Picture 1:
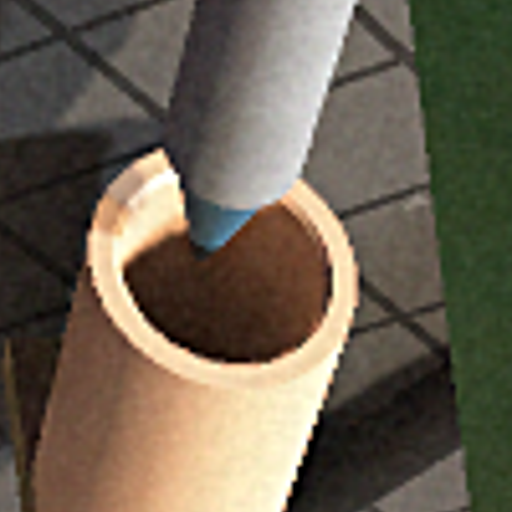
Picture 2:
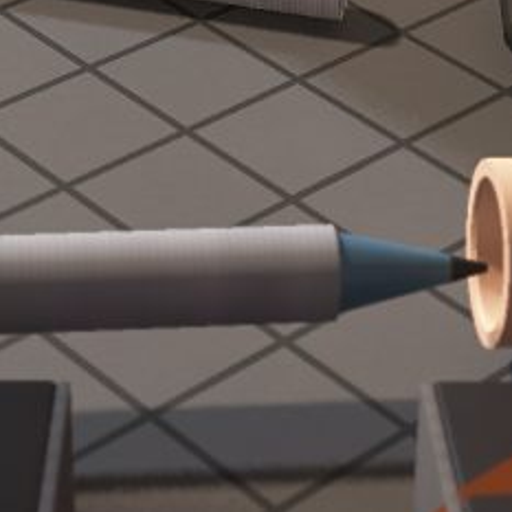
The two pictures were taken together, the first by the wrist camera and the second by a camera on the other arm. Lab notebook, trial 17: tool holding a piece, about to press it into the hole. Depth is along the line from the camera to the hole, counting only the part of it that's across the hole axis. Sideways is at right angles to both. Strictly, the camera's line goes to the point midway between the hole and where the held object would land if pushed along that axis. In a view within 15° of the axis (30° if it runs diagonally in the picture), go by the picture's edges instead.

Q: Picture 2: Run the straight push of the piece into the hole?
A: Yes. It's lined up and straight, so slide it straight in.
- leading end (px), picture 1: (199, 256)
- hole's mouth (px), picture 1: (222, 263)
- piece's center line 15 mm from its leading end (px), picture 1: (241, 114)
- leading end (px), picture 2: (487, 267)
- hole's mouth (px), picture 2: (486, 254)
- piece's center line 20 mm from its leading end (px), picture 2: (225, 277)
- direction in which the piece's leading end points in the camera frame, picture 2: [0.99, -0.05, 0.12]
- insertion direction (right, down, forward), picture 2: [0.99, -0.04, 0.12]
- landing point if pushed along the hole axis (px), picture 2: (489, 267)
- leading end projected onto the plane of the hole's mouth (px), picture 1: (199, 257)

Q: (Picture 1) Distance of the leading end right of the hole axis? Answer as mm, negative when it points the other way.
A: -1

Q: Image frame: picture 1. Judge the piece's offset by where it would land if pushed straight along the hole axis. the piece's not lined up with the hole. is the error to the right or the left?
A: to the left
